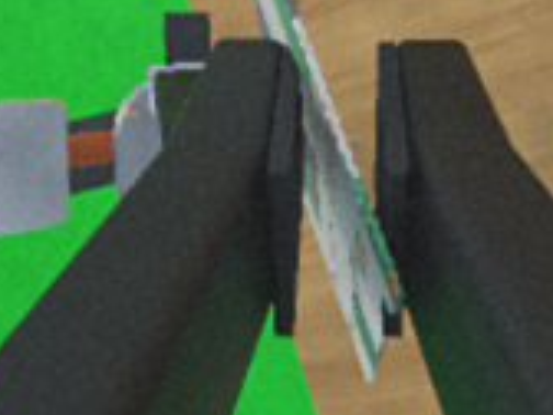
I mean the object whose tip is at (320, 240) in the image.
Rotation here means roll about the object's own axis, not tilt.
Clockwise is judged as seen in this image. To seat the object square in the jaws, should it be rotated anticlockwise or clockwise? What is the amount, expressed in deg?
20° clockwise
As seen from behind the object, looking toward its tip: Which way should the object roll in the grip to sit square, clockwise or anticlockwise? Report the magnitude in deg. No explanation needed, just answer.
20° clockwise
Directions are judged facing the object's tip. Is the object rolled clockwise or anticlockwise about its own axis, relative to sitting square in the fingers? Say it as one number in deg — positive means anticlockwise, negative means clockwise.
-20
